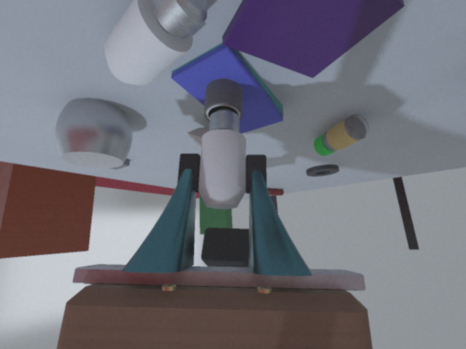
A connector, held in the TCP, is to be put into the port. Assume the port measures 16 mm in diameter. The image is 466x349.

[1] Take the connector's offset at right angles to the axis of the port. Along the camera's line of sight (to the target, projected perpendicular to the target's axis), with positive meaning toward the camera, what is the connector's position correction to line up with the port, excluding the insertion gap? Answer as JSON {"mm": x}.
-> {"mm": -2.9}
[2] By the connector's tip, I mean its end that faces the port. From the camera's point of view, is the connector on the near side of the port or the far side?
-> The near side.
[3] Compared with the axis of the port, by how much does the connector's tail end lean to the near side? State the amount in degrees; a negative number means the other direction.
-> -3
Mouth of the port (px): [223, 115]
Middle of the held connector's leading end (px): [224, 115]
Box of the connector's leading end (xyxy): [214, 109, 235, 120]
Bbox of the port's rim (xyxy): [208, 105, 238, 123]
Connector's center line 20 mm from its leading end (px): [223, 150]
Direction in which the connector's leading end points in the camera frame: [0.02, -0.96, 0.29]
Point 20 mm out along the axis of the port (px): [222, 149]
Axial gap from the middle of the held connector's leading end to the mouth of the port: 1.9 mm
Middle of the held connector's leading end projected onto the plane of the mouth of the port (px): [224, 111]
